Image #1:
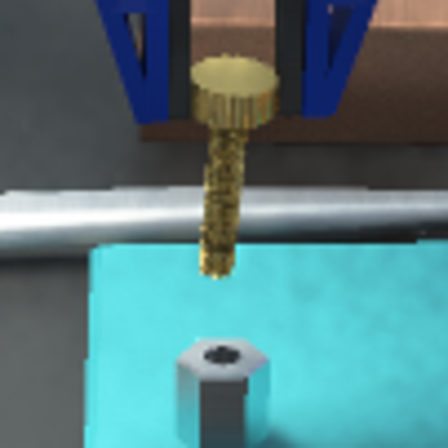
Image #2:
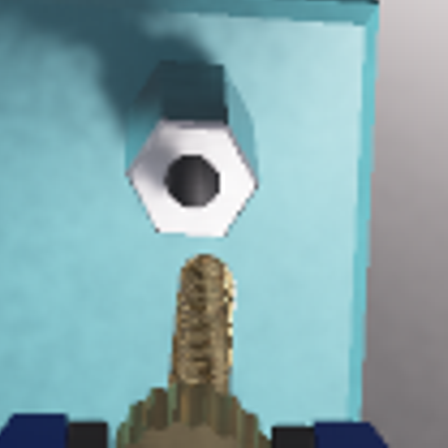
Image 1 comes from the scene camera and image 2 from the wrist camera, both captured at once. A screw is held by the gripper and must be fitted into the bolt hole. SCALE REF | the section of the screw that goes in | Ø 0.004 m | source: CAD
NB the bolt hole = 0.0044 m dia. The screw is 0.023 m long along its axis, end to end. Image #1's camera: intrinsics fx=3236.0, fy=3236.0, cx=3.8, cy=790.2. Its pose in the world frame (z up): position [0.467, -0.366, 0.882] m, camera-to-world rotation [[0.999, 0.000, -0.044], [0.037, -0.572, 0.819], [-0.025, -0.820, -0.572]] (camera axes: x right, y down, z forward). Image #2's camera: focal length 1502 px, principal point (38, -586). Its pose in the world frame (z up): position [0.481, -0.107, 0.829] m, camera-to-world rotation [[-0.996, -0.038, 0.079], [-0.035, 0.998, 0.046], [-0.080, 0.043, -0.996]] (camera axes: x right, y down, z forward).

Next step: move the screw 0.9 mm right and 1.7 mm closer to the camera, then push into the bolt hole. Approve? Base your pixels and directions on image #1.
Not yet. Tilt the screw's rear end 4° left and 3° farther from the camera, pivoting on its tip. Then make that move, and slide it straight in.
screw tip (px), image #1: (215, 270)
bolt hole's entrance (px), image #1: (222, 355)
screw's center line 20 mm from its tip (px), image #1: (231, 104)
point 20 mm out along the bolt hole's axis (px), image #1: (225, 189)
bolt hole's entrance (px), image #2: (192, 181)
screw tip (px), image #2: (206, 280)
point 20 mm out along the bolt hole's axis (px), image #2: (199, 352)
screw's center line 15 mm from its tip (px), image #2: (197, 414)
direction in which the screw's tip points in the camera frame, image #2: [0.15, 0.02, 0.99]
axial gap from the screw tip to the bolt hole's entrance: 9.6 mm
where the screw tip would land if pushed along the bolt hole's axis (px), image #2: (202, 203)
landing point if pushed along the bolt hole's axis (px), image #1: (214, 348)
